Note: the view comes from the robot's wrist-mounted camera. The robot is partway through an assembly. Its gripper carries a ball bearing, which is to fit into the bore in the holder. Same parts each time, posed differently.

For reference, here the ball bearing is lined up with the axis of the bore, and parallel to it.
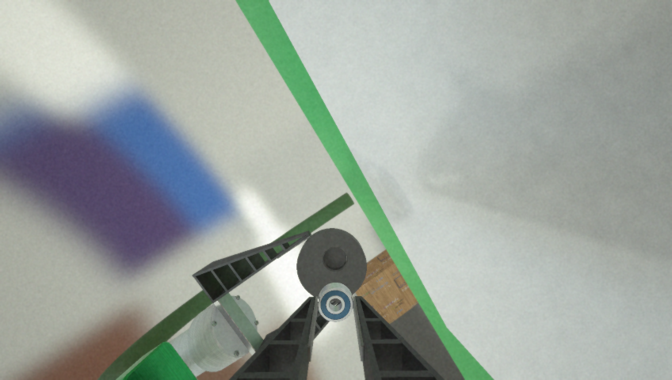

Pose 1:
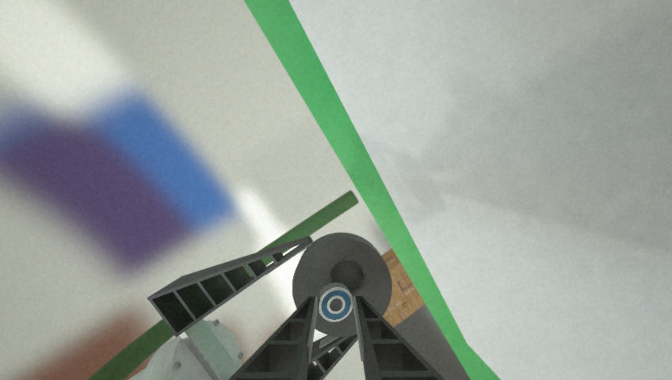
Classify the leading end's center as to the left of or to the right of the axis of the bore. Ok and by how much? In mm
8.3 mm left

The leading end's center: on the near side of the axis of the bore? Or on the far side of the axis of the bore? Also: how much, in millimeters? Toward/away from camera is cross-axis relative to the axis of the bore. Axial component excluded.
8.6 mm to the far side

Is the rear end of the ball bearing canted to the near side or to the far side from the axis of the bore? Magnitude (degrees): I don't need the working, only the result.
1.9° to the far side
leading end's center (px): [334, 299]

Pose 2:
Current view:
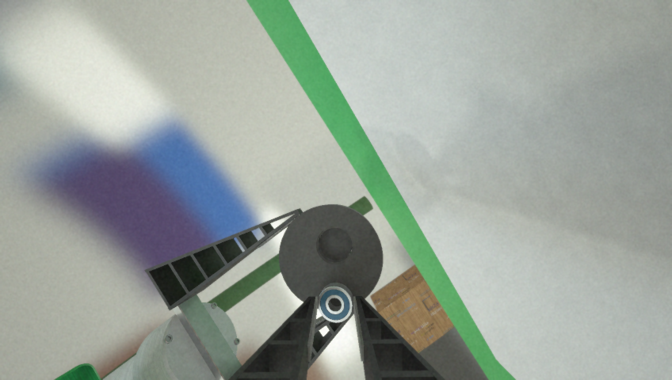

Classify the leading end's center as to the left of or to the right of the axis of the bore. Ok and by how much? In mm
9.3 mm right

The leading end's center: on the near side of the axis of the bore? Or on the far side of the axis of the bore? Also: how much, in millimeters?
28.9 mm to the far side
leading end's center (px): [336, 299]

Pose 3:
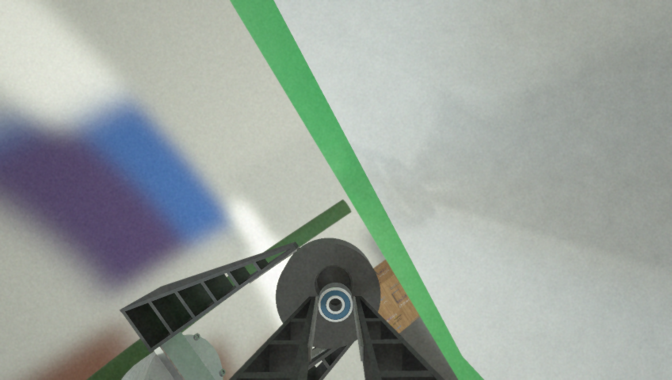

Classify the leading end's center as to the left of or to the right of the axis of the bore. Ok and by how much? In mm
0.5 mm right

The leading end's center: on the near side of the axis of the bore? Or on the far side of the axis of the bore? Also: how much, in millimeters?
7.6 mm to the far side

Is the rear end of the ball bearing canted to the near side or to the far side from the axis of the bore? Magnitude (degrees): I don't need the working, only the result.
2.7° to the far side
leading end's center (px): [335, 299]

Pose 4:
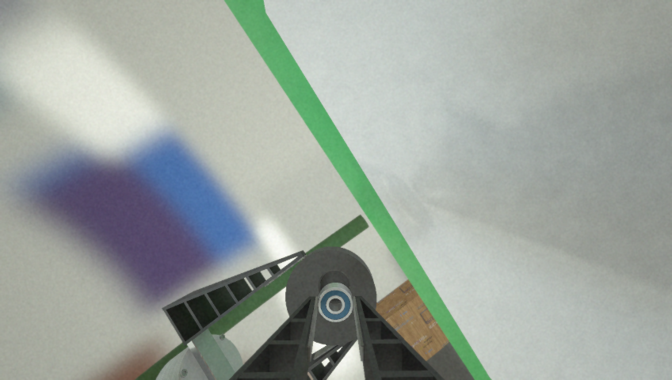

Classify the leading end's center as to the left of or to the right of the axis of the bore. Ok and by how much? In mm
2.1 mm right

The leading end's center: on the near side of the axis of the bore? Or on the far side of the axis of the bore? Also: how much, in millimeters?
0.6 mm to the near side

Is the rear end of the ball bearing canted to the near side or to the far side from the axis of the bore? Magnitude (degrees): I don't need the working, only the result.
5.8° to the far side
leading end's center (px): [335, 299]

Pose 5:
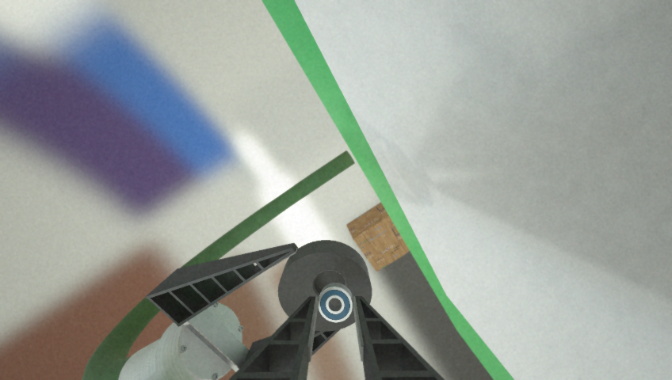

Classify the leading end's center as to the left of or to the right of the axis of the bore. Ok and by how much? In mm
4.0 mm right

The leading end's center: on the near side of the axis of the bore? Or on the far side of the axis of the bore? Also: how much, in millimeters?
3.3 mm to the near side

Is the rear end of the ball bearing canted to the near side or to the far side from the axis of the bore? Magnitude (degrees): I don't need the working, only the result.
16.6° to the near side
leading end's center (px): [336, 299]

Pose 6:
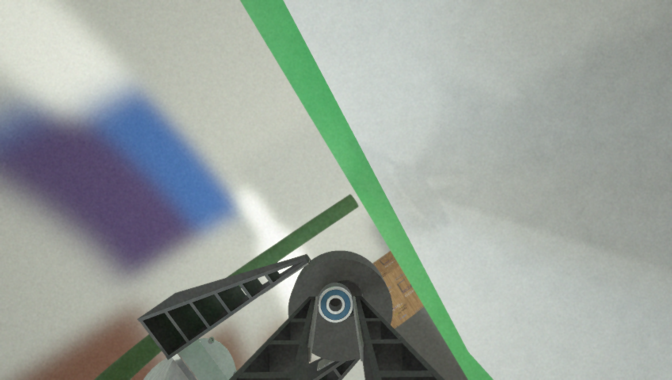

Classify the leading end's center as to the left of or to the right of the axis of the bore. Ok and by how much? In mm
6.0 mm left

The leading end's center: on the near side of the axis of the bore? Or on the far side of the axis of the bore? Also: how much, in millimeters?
1.3 mm to the near side

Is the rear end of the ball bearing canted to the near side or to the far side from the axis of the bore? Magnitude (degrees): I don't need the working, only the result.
4.0° to the near side
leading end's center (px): [335, 299]

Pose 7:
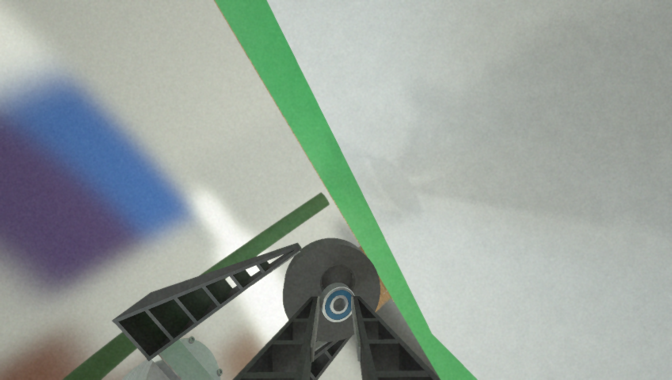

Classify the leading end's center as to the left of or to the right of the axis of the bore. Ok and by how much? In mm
4.4 mm left

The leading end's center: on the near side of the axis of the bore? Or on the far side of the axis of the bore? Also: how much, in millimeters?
3.8 mm to the far side
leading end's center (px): [336, 299]
